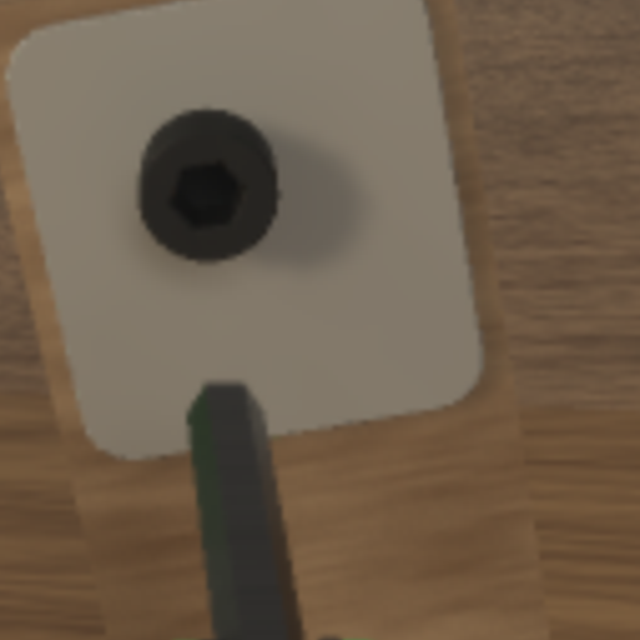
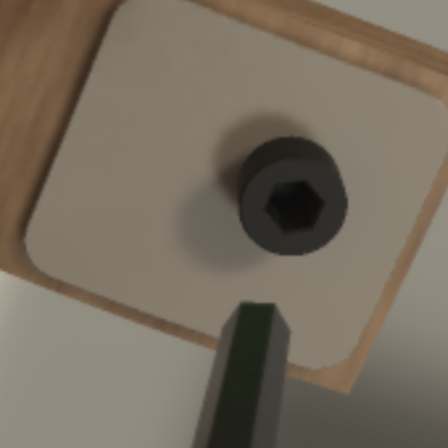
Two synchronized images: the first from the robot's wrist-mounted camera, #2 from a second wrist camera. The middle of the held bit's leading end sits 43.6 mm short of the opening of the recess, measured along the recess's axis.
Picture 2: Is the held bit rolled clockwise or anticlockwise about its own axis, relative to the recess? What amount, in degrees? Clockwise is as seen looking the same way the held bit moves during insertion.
Clockwise, 10 degrees

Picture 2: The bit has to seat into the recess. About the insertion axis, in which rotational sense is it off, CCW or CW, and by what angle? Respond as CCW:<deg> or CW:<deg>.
CW:10

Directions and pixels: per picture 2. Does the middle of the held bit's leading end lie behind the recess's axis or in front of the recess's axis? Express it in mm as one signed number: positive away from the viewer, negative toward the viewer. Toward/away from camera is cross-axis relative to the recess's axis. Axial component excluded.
-3.6

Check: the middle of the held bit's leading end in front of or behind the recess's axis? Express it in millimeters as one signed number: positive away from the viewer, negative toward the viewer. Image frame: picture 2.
-3.6

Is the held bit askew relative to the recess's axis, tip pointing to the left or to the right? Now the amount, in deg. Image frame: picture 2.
Right, 7 degrees

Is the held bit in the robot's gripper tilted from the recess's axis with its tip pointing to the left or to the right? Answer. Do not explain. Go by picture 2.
Right

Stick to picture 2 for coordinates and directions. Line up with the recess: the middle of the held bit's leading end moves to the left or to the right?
Right
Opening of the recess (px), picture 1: [208, 197]
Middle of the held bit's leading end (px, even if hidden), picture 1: [224, 410]
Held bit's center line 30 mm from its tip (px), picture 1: [251, 584]
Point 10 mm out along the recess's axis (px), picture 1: [208, 225]
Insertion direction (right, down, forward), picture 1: [-0.01, -0.49, 0.87]
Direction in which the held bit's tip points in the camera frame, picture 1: [-0.07, -0.58, 0.81]
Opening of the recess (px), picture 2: [293, 207]
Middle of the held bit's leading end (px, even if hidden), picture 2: [257, 327]
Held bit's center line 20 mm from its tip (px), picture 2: [238, 421]
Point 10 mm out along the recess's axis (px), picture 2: [298, 233]
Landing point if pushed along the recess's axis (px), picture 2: [244, 189]
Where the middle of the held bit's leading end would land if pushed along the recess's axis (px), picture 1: [220, 260]

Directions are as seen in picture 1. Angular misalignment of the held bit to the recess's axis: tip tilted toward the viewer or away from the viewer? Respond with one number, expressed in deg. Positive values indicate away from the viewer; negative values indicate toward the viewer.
-6

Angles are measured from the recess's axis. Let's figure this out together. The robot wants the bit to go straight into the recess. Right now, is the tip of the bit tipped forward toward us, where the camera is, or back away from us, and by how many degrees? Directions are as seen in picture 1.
Forward toward us, 6 degrees.

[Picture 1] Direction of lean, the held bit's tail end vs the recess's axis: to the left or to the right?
Right
